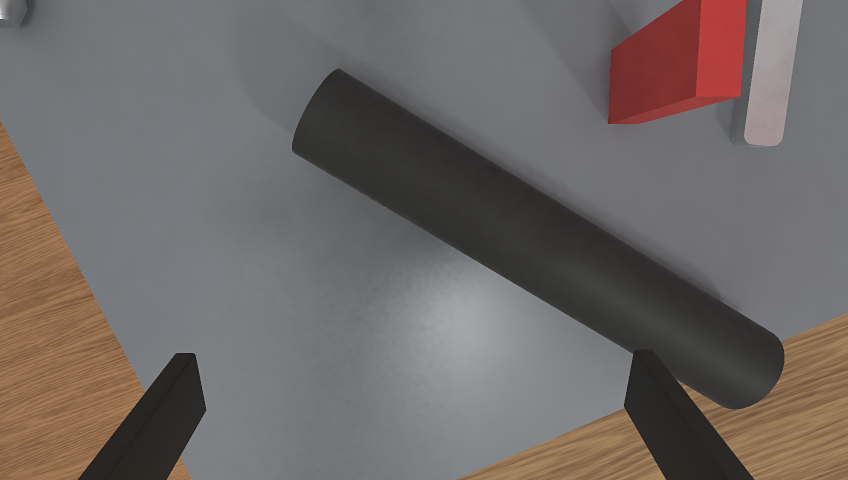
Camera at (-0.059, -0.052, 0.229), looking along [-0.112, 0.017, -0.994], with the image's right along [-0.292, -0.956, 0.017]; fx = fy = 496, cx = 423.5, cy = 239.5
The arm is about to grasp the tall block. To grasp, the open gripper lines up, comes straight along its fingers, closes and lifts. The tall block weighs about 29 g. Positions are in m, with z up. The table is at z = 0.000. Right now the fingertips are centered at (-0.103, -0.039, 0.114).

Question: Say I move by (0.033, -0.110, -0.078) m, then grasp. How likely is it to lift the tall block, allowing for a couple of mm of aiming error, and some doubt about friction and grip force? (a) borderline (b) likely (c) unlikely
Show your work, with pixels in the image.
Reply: Open fingertips: (533, 140) and (795, 140)
Their height above the table: 0.036 m
Way in: clear.
Between the pads: nothing. They close 0.002 m to the side of it.
Answer: c
